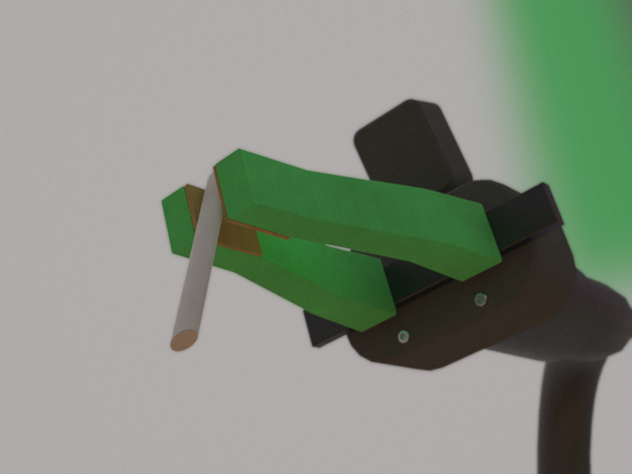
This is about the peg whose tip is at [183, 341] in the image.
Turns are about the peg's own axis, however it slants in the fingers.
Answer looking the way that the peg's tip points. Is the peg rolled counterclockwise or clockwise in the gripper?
Clockwise

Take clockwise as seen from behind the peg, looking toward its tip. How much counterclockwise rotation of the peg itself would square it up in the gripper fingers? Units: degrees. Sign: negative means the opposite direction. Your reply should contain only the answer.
12

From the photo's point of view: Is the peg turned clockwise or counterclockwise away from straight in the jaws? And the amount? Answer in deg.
Counterclockwise, 12 deg
